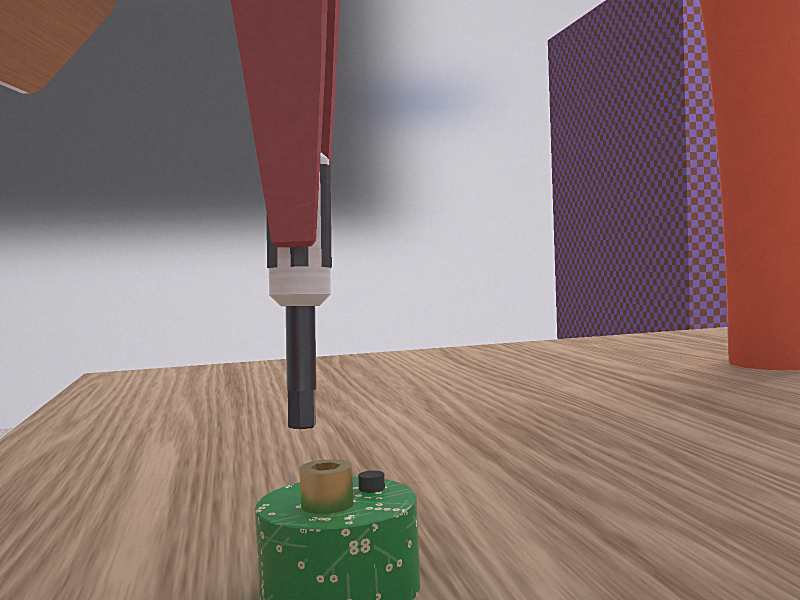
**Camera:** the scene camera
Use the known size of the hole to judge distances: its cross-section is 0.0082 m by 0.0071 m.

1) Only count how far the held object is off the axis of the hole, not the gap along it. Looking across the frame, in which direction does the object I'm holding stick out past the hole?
To the left.

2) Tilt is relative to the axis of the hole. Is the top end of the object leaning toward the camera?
No

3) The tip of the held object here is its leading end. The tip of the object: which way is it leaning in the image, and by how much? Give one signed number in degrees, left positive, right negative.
2.1°

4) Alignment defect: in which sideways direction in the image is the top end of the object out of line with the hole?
Right

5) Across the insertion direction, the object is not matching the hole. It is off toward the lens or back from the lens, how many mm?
Back from the lens, 2 mm.

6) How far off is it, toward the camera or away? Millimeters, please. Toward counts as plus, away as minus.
-2 mm

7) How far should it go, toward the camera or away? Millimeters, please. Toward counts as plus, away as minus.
+2 mm
